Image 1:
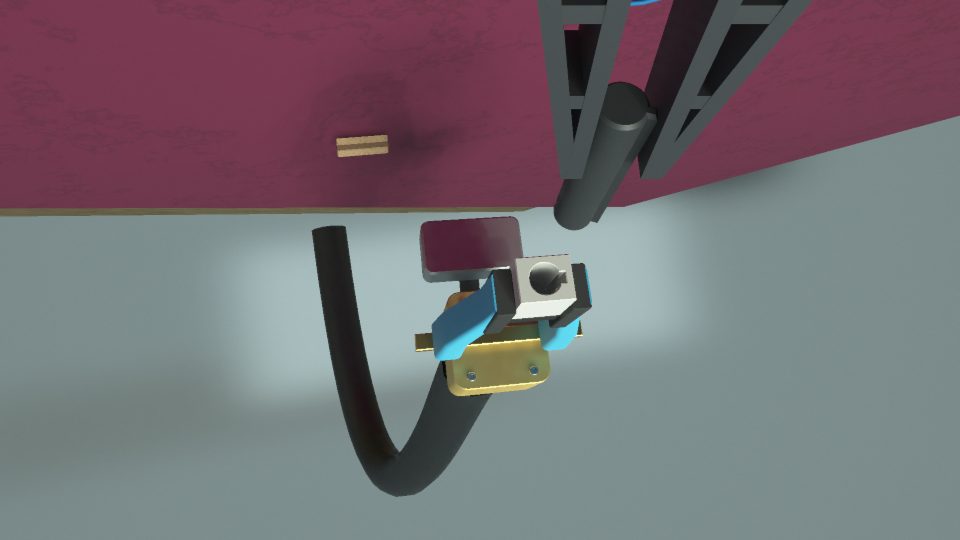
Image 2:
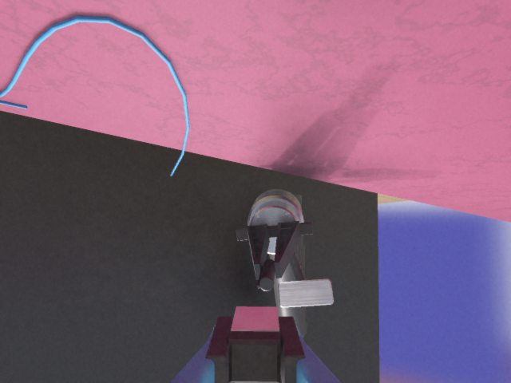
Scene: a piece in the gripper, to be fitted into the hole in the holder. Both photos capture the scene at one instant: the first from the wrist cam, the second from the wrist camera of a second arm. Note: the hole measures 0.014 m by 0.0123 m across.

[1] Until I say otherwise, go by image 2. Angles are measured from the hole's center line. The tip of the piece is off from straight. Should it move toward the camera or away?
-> toward

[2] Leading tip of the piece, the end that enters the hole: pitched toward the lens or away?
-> Away

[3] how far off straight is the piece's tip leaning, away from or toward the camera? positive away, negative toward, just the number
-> +2°

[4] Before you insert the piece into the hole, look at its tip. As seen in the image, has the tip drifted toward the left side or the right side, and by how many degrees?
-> The left side, 4 degrees

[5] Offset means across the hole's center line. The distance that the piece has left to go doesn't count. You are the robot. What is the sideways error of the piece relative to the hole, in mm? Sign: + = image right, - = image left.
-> +6 mm

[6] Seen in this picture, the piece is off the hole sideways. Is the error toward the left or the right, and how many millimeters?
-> Toward the right, 6 mm

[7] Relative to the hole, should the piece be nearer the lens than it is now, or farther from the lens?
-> Farther
